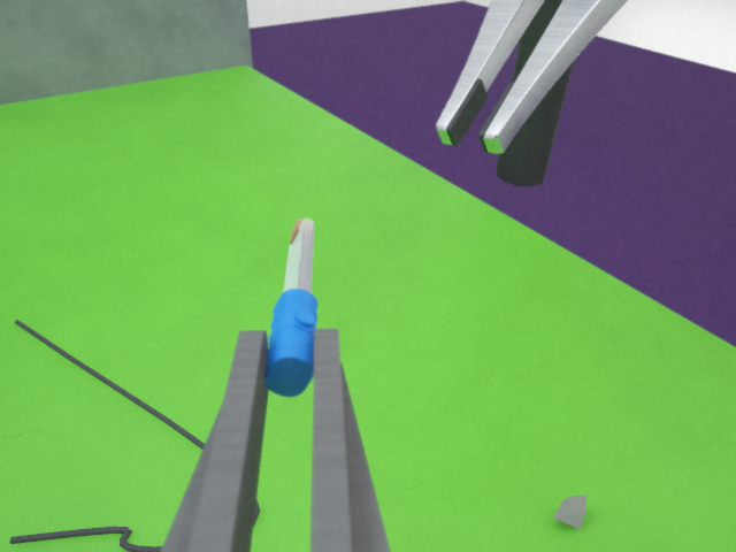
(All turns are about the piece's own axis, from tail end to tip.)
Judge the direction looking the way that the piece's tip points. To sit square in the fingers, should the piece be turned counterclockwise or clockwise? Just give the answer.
Counterclockwise

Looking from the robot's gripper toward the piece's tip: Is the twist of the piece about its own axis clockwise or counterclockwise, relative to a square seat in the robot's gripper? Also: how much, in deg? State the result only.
Clockwise, 28 degrees

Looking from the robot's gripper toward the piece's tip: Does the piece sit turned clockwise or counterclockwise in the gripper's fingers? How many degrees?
Clockwise, 28 degrees
